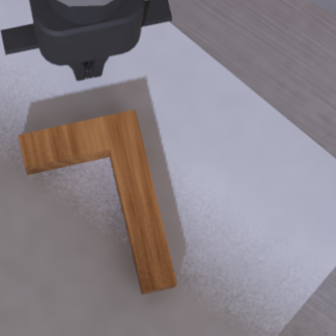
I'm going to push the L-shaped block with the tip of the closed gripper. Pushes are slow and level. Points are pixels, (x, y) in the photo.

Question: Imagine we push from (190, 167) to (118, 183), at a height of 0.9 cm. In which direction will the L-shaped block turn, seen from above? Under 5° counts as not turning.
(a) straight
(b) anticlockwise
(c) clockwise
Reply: a
